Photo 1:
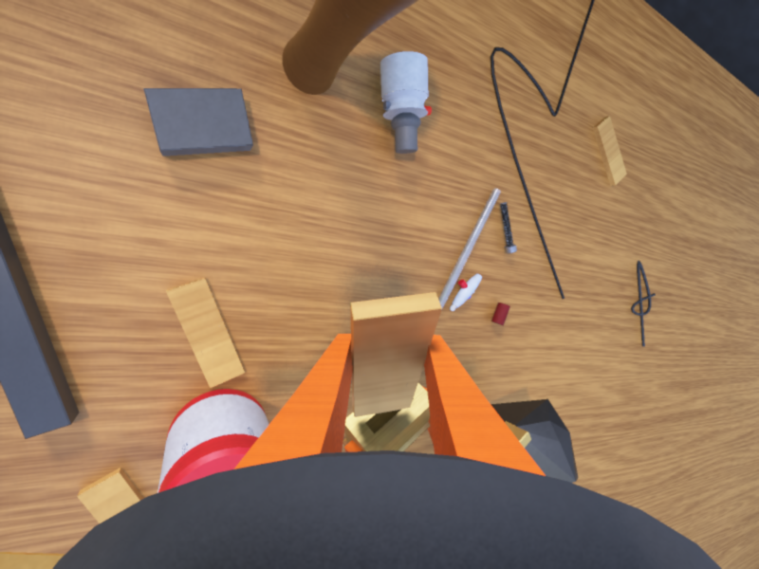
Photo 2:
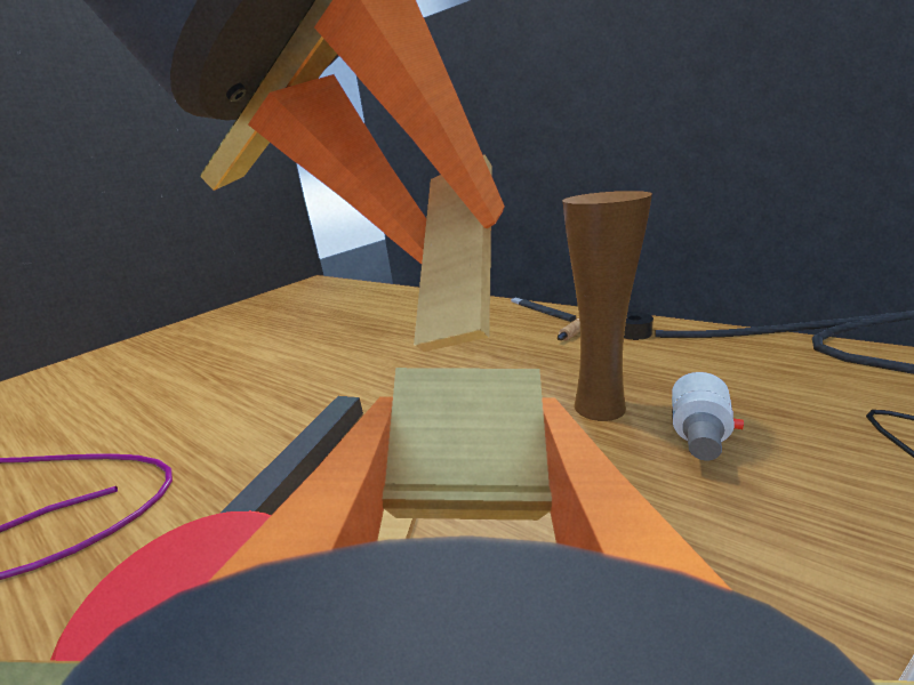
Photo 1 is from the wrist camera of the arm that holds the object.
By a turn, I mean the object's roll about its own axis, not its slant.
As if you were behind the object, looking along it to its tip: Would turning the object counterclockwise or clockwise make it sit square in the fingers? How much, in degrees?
12.3° clockwise
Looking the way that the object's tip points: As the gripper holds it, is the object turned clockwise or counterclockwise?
Counterclockwise
